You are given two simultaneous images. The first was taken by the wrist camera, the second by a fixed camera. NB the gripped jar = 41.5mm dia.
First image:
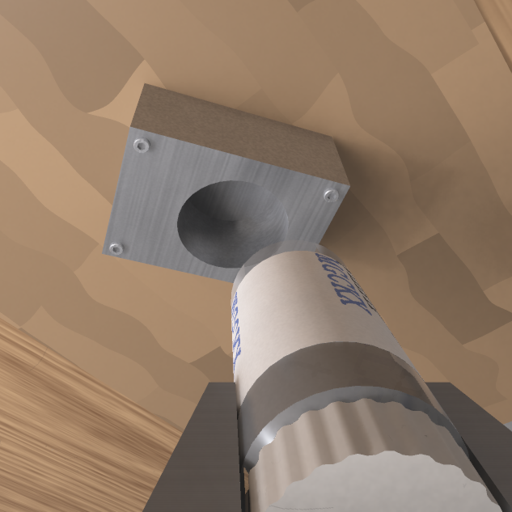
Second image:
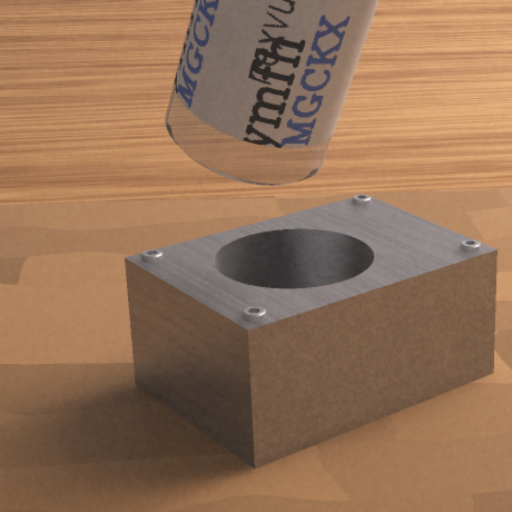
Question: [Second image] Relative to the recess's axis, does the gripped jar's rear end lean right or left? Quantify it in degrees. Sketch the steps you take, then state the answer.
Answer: Leading end at (244,142)
30 mm back along its center line: (274,41)
If it were straight, that would be at (238,26)
The difference has a component of 35.3 px right
At about 4.11 px/mm, that's 35.3 / 4.11 = 8.6 mm
Its rear end leans asin(8.6 / 30) = 17° that way, so its leading end points left
Final answer: 17 degrees right
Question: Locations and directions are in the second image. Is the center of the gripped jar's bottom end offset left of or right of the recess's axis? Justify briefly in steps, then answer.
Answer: Leading end at (244,142), recess at (294,257)
Gap along the axis ≈ 38.4 mm
Pushed straight in, it lands at (250,280)
Its miss has a component of 44.6 px left
Scale that way ≈ 3.7 px/mm
Offset = 44.6 / 3.7 = 12.1 mm
Final answer: Left
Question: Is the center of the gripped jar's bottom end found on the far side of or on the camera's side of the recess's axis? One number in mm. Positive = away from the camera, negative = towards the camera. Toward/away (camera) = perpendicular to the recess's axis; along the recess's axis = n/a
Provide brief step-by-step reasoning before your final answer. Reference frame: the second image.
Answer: The second image: leading end at (244,142), recess at (294,257)
The first image: leading end at (292,296), recess at (232,227)
Let g be the gap along the axis, d the offset away from the second image's camera, and s the offset to the right in the second image
s ≈ -12.1 mm
In the second image it looks 29.8 mm out along the axis: 0.93 g + 0.37 d + 0.01 s = 29.8
In the first image it looks 19.5 mm across the axis (right is positive): -0.79 d - 0.61 s = 19.5
Solving: g = 38.3 mm, d = -15.3 mm
Final answer: -15.3
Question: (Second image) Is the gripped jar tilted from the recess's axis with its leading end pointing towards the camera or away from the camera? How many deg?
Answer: 14 degrees away
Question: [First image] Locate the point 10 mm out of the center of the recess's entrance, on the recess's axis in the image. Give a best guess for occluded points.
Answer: (233,243)
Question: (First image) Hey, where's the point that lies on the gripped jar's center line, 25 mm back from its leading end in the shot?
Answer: (304,333)
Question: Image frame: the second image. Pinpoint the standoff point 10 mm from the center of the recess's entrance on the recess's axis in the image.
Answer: (293,223)
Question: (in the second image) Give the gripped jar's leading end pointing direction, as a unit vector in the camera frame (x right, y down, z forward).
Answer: [-0.34, 0.78, 0.53]
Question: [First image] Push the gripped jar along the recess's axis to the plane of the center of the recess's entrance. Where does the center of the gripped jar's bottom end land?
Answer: (281,226)
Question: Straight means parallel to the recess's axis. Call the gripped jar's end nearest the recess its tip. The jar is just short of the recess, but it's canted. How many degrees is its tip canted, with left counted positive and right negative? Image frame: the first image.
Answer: +2°
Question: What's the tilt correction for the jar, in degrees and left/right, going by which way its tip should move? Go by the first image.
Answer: 2° right
